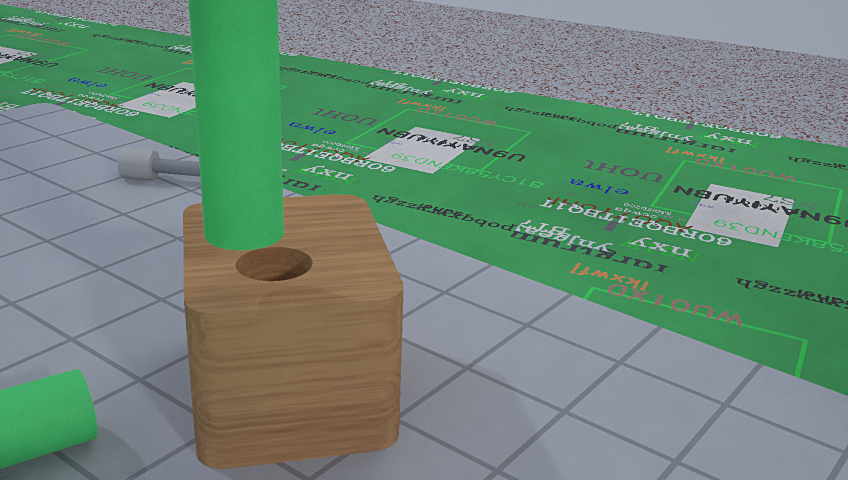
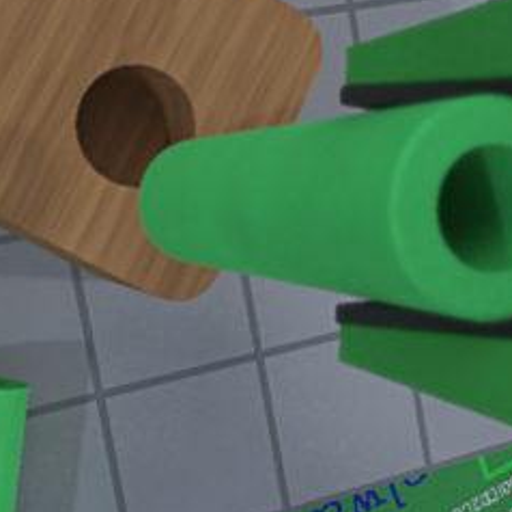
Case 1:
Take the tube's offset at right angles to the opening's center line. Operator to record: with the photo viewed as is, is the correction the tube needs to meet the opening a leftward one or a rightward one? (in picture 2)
Leftward
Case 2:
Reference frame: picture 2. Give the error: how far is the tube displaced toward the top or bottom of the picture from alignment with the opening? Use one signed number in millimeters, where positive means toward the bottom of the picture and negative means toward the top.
+13.8 mm
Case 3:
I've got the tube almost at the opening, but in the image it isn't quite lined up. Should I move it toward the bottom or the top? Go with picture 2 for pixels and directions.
top
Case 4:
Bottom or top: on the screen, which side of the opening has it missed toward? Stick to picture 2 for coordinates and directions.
bottom
